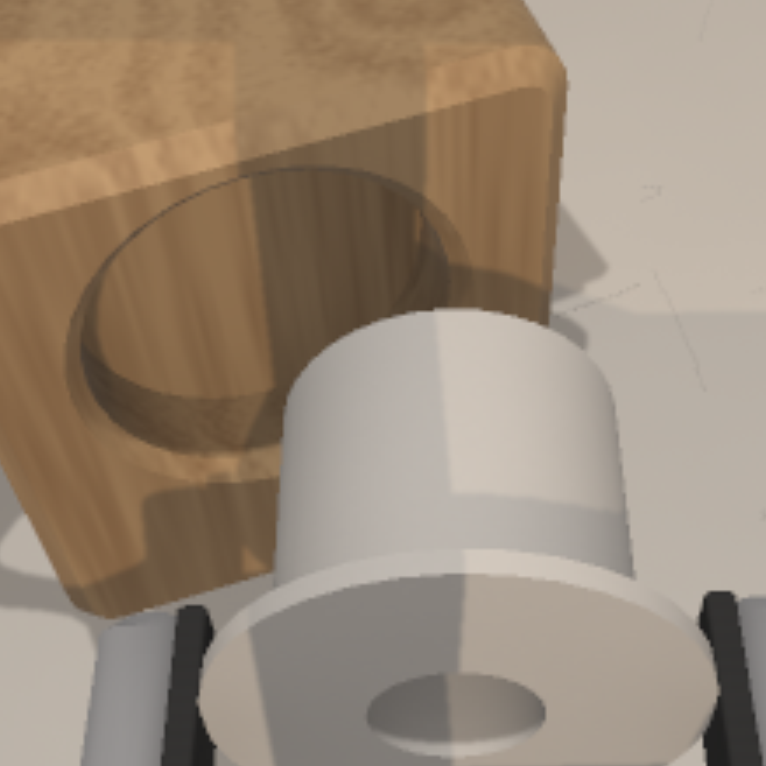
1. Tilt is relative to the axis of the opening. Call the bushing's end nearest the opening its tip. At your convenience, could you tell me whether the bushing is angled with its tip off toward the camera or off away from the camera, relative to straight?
Away

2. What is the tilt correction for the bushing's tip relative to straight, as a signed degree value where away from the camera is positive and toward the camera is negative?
-5°

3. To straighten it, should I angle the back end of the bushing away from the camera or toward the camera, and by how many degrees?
Away from the camera, 5 degrees

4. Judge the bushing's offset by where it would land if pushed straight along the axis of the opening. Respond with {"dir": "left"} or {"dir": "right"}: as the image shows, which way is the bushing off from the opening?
{"dir": "right"}

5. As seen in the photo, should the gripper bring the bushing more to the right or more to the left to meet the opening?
It should bring it more to the left.

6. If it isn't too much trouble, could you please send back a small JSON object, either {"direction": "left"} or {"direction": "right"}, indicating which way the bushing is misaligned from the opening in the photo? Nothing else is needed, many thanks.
{"direction": "right"}

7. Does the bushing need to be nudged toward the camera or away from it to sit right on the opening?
Toward it

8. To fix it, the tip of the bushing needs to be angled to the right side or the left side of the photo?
It needs to be angled to the left side.

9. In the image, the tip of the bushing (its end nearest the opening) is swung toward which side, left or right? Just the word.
right

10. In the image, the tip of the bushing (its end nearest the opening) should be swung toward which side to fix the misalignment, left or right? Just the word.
left
